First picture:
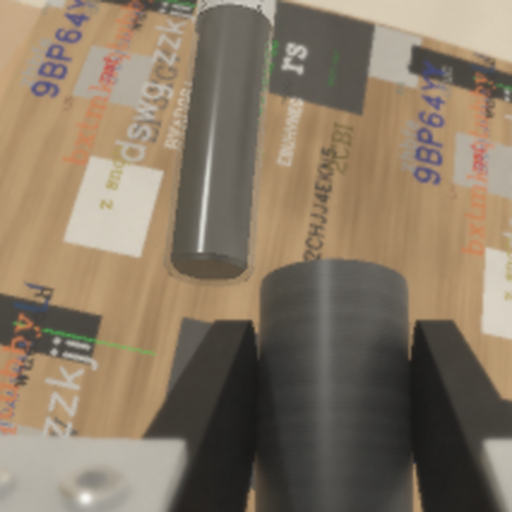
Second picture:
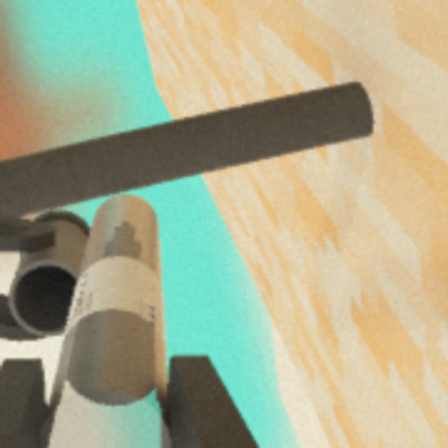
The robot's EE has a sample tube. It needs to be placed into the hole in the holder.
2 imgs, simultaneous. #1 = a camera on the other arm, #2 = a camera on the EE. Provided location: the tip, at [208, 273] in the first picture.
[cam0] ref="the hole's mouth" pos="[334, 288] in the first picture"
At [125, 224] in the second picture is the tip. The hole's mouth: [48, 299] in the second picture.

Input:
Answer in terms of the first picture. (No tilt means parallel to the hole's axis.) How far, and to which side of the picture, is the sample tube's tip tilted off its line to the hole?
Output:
2° to the left

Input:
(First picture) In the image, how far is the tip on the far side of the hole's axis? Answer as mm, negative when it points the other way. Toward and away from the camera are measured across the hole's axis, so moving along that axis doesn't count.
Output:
21

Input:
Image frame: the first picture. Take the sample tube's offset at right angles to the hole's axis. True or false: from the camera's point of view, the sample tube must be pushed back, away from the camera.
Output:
False

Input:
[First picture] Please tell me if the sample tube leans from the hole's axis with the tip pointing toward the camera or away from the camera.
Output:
Away

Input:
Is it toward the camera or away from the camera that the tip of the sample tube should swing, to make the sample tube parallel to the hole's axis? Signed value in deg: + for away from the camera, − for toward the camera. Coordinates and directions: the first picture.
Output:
-3
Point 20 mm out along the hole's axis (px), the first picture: [334, 162]
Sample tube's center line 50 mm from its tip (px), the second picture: [119, 297]
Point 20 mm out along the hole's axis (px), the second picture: [43, 326]
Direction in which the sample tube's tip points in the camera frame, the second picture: [0.05, -0.40, 0.92]
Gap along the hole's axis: 10 mm
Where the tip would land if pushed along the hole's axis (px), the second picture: [124, 215]
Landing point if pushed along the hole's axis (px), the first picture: [204, 332]

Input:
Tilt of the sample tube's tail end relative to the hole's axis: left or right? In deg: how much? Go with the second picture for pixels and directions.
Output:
Left, 3 deg

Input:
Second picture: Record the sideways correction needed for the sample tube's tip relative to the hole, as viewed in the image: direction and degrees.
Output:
Left, 3°
